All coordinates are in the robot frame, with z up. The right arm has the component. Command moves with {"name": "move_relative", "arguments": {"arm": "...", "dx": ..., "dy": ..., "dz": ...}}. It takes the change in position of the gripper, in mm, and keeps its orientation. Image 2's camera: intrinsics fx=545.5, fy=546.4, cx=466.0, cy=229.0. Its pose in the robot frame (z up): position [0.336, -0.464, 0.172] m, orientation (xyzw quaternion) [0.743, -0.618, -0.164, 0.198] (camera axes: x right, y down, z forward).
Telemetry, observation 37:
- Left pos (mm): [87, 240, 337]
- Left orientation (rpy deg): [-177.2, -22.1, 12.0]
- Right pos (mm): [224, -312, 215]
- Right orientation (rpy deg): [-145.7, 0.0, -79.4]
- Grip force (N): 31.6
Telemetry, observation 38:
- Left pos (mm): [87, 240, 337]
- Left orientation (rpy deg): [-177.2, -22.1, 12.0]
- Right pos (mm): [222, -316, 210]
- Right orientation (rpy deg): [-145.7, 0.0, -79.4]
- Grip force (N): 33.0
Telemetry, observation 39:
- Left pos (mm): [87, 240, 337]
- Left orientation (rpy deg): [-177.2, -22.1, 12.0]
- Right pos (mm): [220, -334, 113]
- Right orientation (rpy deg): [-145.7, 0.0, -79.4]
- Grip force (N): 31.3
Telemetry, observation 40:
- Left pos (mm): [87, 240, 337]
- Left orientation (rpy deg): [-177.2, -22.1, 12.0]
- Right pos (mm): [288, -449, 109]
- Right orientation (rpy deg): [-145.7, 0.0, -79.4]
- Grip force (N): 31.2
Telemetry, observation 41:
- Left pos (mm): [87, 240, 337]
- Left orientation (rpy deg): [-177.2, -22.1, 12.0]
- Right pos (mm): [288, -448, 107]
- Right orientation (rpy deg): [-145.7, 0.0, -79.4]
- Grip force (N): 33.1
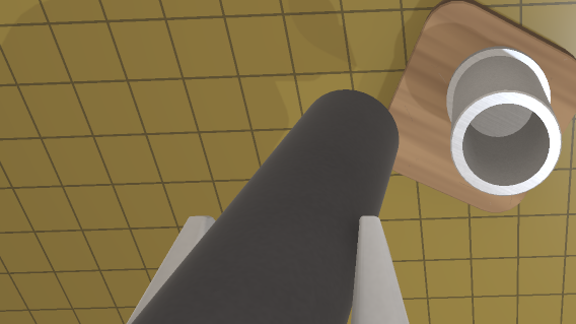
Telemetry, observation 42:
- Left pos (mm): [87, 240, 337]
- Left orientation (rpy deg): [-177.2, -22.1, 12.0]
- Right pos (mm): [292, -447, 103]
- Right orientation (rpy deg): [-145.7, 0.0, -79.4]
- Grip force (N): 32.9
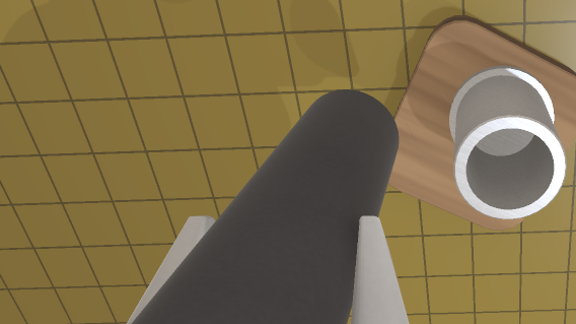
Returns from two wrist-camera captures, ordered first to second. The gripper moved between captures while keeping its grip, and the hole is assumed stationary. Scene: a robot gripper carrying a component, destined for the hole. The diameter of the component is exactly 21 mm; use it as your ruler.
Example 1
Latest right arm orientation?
[-145.7, 0.0, -79.4]
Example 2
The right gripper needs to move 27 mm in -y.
{"name": "move_relative", "arguments": {"arm": "right", "dx": 0, "dy": -27, "dz": 0}}
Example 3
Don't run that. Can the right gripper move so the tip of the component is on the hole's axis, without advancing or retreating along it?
{"name": "move_relative", "arguments": {"arm": "right", "dx": -5, "dy": -37, "dz": 0}}
